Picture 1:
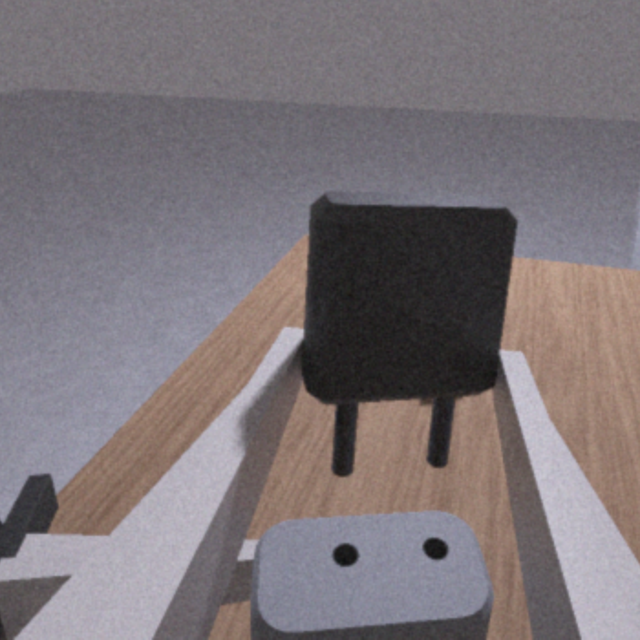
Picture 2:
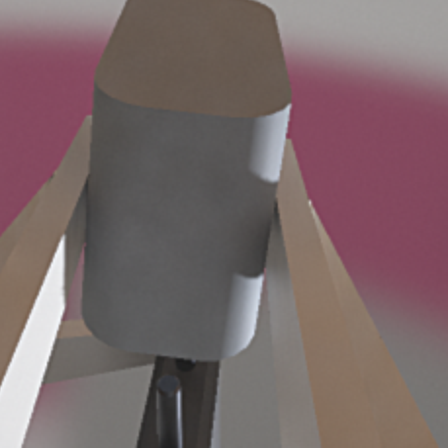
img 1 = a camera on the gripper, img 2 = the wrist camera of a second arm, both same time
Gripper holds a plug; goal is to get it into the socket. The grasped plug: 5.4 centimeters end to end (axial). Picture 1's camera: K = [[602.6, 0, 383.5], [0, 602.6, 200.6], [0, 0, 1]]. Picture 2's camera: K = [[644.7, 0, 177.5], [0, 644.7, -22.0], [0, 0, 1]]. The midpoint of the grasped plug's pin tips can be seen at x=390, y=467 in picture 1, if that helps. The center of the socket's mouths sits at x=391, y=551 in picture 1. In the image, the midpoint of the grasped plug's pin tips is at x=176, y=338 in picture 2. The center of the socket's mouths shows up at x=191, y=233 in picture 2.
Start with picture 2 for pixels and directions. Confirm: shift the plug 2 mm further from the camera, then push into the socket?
No. Swing the plug's tail end 6 degrees to the left, pivoting on its tip. Turn it 5 degrees clockwise, as seen from its tail end. Then make that move, and push it straight in.
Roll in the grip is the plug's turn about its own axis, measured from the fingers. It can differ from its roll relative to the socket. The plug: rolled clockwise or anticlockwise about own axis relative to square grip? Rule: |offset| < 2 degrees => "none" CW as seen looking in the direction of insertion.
anticlockwise
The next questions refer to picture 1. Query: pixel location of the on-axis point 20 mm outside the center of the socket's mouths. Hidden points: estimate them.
x=398, y=476
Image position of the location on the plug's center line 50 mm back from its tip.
x=414, y=218
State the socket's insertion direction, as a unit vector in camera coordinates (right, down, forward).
[-0.07, 0.94, 0.33]
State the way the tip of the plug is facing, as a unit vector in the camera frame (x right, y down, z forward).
[-0.08, 0.97, 0.23]
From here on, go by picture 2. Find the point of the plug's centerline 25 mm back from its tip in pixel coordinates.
x=179, y=433
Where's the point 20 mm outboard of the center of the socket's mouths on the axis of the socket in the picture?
x=181, y=319
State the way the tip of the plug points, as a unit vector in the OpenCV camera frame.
[-0.02, -0.95, -0.32]
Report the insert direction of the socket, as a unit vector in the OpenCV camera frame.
[0.09, -0.95, -0.30]
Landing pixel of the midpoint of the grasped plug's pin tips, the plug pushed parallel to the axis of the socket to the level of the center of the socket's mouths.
x=188, y=240
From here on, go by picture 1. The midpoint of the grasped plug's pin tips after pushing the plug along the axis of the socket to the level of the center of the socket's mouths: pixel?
x=382, y=554
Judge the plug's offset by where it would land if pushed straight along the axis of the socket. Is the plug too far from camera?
No
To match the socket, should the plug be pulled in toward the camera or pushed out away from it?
Pushed out
